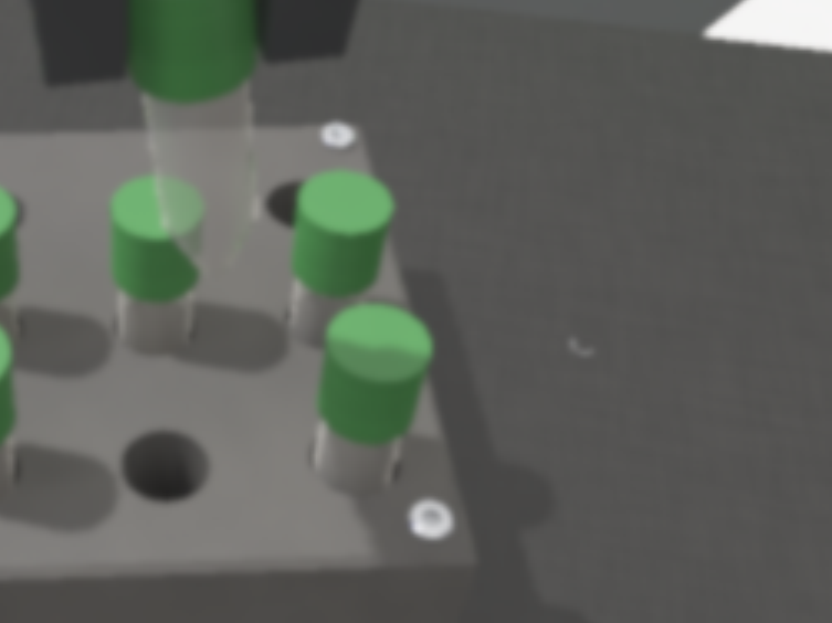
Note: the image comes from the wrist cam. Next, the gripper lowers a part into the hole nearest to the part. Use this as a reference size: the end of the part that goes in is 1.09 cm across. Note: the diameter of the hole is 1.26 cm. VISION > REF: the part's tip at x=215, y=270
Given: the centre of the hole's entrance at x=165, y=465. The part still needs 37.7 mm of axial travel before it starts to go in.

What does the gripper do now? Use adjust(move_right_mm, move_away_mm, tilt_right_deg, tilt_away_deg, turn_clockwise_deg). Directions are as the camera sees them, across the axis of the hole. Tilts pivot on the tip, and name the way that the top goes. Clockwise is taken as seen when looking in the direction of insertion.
adjust(-5.2, -1.2, 7, 2, 0)

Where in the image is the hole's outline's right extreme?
x=210, y=468

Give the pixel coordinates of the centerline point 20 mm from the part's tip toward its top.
x=201, y=145

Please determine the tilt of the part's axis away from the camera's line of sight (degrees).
43°

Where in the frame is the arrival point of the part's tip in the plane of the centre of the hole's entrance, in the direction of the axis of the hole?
x=202, y=460

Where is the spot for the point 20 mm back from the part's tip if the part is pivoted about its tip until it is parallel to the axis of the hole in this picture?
x=224, y=140
